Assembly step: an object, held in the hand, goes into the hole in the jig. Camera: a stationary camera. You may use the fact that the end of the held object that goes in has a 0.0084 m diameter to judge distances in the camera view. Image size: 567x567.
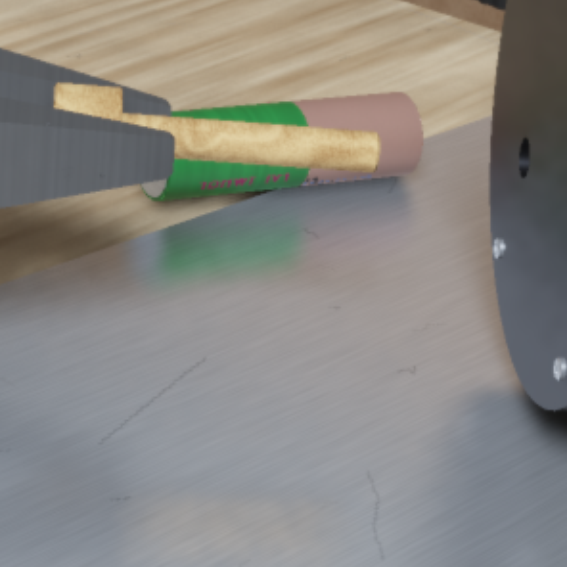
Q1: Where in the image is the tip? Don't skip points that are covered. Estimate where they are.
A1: (377, 152)
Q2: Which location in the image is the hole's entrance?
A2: (524, 158)
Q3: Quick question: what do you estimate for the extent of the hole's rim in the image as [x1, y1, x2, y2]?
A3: [519, 137, 529, 178]
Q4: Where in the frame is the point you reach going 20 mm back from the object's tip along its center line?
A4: (281, 145)
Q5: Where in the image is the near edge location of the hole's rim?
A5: (529, 158)
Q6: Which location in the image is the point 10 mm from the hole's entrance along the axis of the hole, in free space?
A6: (477, 155)
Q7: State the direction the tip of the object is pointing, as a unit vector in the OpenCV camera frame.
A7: [0.99, 0.05, 0.14]
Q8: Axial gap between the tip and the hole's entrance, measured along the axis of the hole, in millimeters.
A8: 31.1 mm
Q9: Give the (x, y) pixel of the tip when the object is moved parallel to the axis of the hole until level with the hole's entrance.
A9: (522, 159)
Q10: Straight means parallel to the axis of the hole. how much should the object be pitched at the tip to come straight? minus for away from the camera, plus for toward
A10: -3°
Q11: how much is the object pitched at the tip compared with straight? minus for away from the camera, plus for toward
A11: +3°
